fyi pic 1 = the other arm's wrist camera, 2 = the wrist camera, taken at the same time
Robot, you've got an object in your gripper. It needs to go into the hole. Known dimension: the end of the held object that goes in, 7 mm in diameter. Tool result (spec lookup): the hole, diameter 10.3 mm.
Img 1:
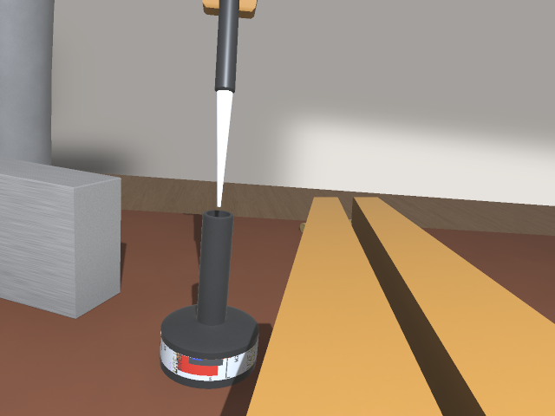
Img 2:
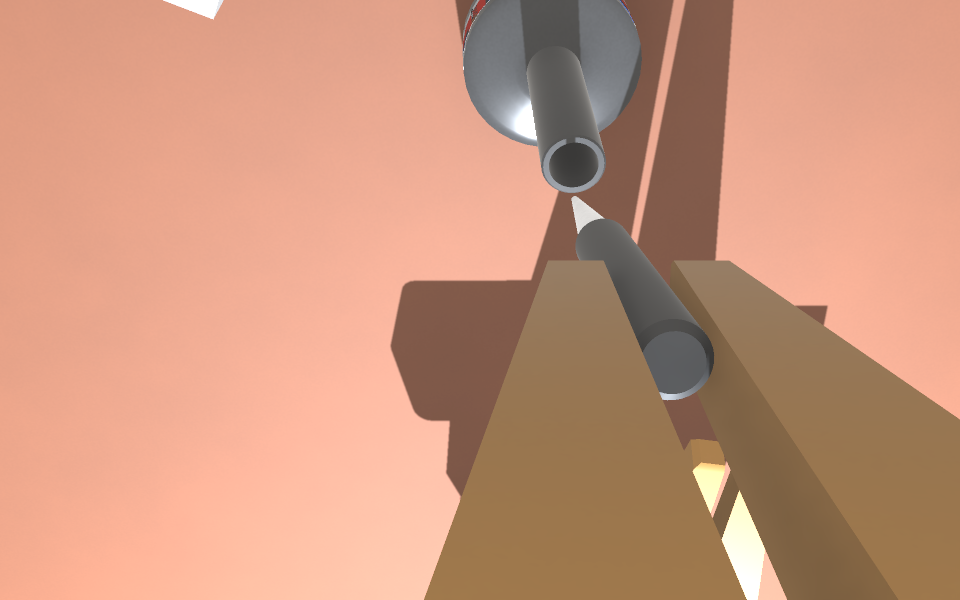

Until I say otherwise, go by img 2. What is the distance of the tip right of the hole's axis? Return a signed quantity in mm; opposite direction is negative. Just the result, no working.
-1.2
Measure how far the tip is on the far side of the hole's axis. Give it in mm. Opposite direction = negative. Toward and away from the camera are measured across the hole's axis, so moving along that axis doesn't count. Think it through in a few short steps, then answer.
Img 2: tip at (574, 199), hole at (573, 165)
Img 1: tip at (218, 206), hole at (218, 213)
Let g be the gap along the axis, d the offset away from img 2's camera, and s the offset to the right in img 2
s ≈ -1.2 mm
In img 2 it looks 6.9 mm out along the axis: 0.47 g + 0.88 d + 0.01 s = 6.9
In img 1 it looks 3.0 mm out along the axis: 0.96 g - 0.26 d + 0.06 s = 3.0
Solving: g = 4.7 mm, d = 5.4 mm
Final answer: 5.4
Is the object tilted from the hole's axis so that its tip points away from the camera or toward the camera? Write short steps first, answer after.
Tip at (574, 199)
50 mm back along its center line: (602, 245)
If it were straight, that would be at (604, 346)
The difference has a component of 87.2 px toward the camera
At about 5.02 px/mm, that's 87.2 / 5.02 = 17.4 mm
Its rear end leans asin(17.4 / 50) = 20° that way, so its tip points away from the camera
Final answer: Away
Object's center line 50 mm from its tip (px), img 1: (224, 90)
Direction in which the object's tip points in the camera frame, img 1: [-0.04, 0.99, -0.10]
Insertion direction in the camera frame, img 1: [-0.10, 0.96, 0.25]
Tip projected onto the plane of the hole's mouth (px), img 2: (572, 188)
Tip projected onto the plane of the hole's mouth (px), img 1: (218, 217)
